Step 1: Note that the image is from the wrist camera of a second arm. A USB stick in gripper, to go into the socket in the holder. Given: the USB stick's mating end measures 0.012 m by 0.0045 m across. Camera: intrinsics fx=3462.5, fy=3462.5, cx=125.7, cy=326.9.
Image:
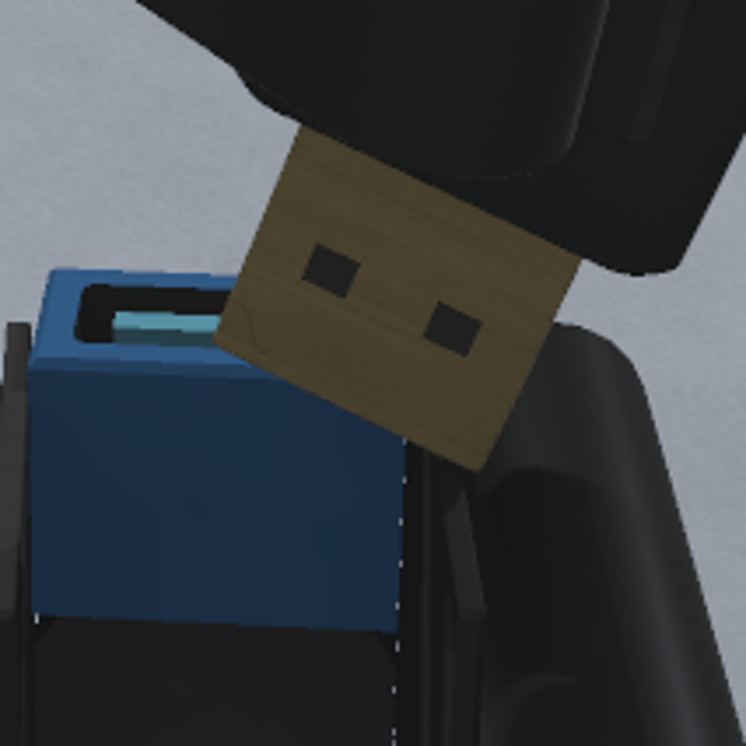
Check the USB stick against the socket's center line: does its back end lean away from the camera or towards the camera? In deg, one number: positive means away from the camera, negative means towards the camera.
-4

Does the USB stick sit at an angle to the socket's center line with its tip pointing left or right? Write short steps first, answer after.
Tip at (357, 386)
10 mm back along its center line: (445, 188)
If it were straight, that would be at (364, 167)
The difference has a component of 80.8 px right
At about 25.63 px/mm, that's 80.8 / 25.63 = 3.2 mm
Its back end leans asin(3.2 / 10) = 19° that way, so its tip points left
Answer: Left

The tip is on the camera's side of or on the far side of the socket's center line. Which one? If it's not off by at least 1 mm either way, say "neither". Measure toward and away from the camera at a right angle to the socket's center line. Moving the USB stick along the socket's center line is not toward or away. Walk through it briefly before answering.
Tip at (357, 386), socket at (223, 318)
Gap along the axis ≈ 2.0 mm
Pushed straight in, it lands at (355, 428)
Its miss has a component of 106.6 px towards the camera
Scale that way ≈ 12.11 px/mm
Offset = 106.6 / 12.11 = 8.8 mm
Answer: Camera's side

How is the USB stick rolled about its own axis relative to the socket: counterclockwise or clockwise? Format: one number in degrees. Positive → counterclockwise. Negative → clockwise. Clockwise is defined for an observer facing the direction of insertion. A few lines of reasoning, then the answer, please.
Across its tip, its midline runs from (224, 321) to (490, 450)
Matched to the socket, that would run from (217, 340) to (495, 431)
So it's rolled about 14° clockwise
Answer: -14

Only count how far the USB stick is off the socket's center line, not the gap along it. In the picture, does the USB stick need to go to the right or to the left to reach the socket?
It needs to go to the left.
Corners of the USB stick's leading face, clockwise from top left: (241, 297), (504, 424), (477, 477), (207, 346)
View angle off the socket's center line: 60°
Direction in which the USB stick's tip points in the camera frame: [-0.31, 0.78, 0.54]
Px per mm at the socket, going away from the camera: 11.5
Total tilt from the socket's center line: 19°
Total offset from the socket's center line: 10.5 mm
